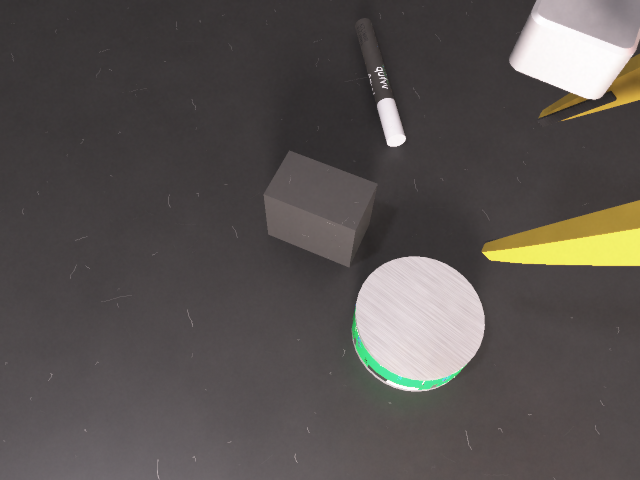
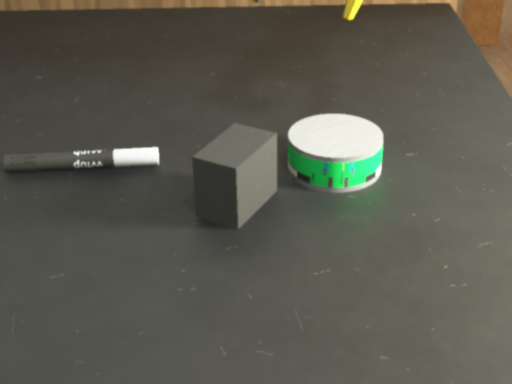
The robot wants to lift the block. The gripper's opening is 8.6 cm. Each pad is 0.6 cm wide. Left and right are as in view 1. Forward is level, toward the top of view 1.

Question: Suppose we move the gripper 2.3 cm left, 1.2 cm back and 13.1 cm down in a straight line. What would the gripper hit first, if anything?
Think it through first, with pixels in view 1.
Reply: Path of the gripper's tip: (515, 180) to (425, 296)
Height above the table: 13.8 cm to 0.8 cm
After 10.5 cm, a finger hits the can at (417, 333).
Answer: The can
